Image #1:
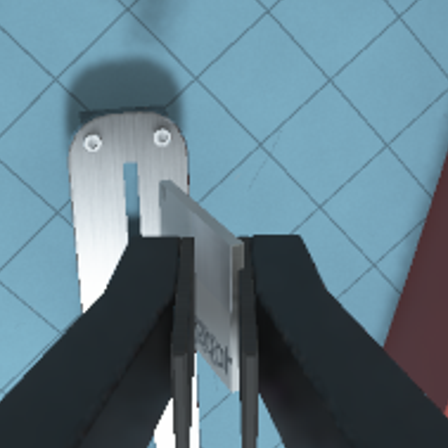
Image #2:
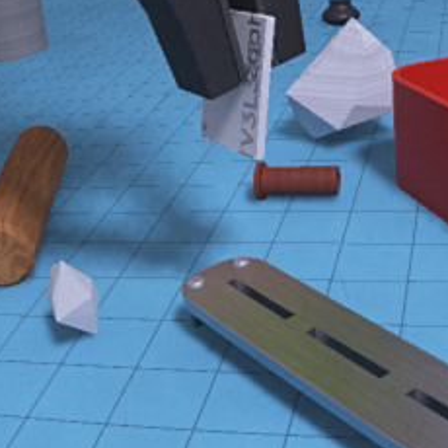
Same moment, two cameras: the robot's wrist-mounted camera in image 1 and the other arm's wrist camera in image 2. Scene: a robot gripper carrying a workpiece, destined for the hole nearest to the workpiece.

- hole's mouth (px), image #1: (133, 218)
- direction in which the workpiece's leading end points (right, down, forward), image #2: [-0.11, 0.92, 0.38]
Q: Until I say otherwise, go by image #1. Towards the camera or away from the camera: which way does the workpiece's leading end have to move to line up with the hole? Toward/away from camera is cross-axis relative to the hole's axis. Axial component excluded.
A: away
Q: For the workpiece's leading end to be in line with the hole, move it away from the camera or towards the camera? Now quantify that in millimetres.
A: away, 7.4 mm
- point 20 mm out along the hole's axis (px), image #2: (249, 225)
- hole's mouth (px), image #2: (259, 298)
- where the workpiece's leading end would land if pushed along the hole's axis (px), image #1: (144, 180)
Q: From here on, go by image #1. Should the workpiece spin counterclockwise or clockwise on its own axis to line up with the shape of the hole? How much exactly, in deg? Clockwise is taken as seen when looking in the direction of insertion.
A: counterclockwise, 0.9°
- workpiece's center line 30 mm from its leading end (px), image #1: (232, 315)
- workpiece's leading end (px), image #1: (166, 245)
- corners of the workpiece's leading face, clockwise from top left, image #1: (158, 180), (169, 179), (173, 305), (162, 307)
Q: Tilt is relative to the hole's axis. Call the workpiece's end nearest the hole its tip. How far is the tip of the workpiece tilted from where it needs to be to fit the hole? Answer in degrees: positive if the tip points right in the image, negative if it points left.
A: -11.6°
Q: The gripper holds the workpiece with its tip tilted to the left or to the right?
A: The tip is tilted to the left.
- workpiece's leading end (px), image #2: (230, 147)
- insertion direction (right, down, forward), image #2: [0.04, 0.86, 0.51]
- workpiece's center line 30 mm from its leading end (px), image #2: (239, 19)
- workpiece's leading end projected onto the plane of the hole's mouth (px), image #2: (249, 281)
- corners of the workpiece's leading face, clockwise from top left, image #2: (201, 136), (208, 135), (263, 159), (256, 160)
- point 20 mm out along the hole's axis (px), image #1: (142, 253)
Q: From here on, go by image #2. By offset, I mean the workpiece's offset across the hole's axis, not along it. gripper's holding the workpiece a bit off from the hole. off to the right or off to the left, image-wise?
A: to the left
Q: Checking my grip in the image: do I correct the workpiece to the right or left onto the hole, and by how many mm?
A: Right, 1.8 mm
